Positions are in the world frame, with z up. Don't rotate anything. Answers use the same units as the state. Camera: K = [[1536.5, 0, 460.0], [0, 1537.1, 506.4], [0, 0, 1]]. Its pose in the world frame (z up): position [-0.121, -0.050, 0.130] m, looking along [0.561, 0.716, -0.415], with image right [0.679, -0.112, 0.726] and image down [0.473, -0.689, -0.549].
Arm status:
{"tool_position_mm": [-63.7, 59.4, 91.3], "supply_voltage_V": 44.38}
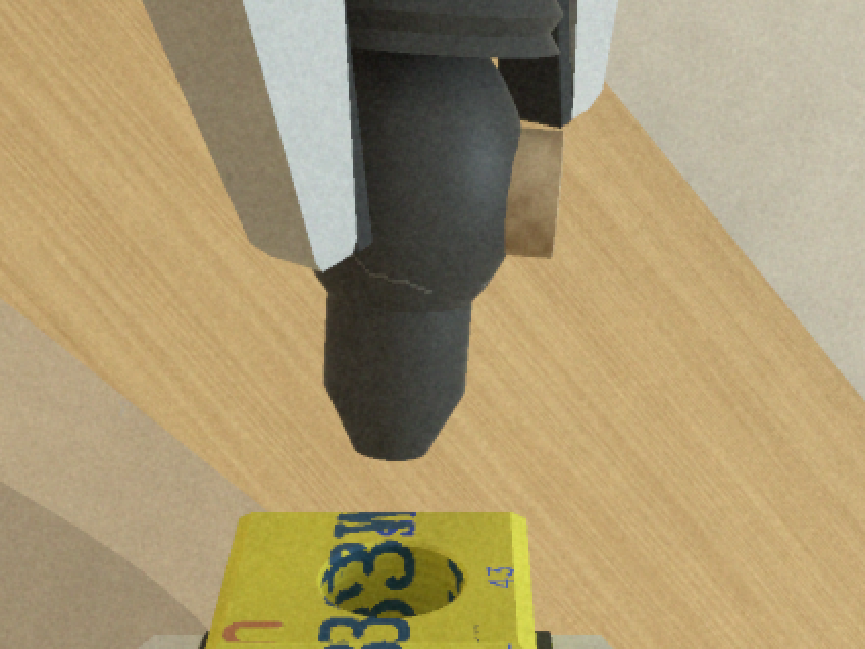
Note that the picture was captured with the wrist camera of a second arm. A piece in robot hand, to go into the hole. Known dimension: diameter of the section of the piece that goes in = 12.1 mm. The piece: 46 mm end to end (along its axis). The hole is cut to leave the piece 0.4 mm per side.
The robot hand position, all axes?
[-63.7, 59.4, 91.3]
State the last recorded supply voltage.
44.38 V
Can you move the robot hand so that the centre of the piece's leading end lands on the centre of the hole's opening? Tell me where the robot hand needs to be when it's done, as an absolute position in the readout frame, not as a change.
[-54.8, 56.1, 82.3]
